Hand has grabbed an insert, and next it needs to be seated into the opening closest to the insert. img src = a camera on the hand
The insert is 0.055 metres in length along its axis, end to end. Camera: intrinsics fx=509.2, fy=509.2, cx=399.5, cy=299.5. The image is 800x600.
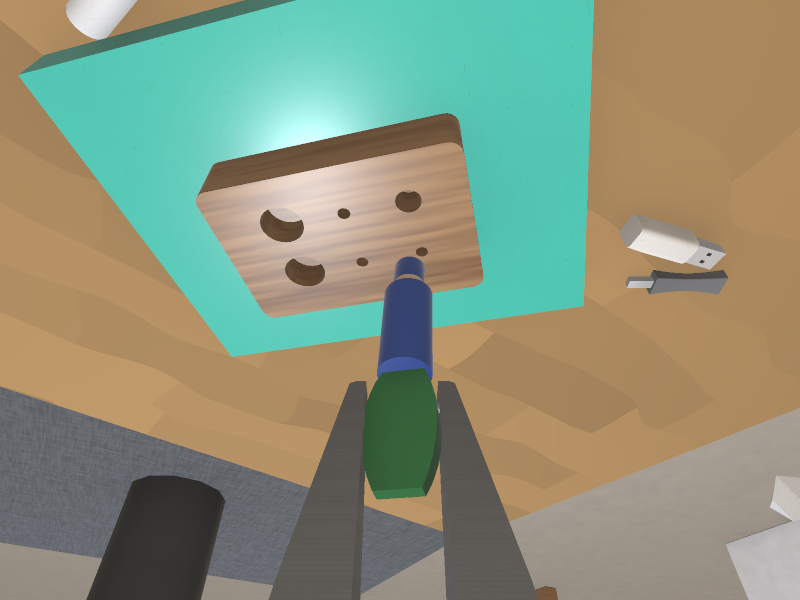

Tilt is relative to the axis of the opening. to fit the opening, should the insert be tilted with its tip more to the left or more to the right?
left
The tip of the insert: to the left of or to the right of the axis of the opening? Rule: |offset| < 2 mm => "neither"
neither
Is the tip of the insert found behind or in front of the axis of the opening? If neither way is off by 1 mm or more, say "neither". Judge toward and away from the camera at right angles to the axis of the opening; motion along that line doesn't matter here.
in front
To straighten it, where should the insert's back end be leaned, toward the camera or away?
It should be leaned away from the camera.
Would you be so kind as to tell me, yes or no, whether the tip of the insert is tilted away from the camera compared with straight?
Yes
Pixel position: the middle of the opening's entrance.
[408, 201]
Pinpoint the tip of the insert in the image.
[409, 267]
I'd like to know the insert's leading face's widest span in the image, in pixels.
30 px
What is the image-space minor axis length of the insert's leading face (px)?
23 px
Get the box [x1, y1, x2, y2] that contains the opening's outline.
[395, 190, 421, 212]
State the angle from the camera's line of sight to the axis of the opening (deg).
35°
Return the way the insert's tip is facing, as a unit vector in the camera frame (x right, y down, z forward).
[0.04, -0.68, 0.73]
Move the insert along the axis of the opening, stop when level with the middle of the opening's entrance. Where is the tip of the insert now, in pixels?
[409, 195]
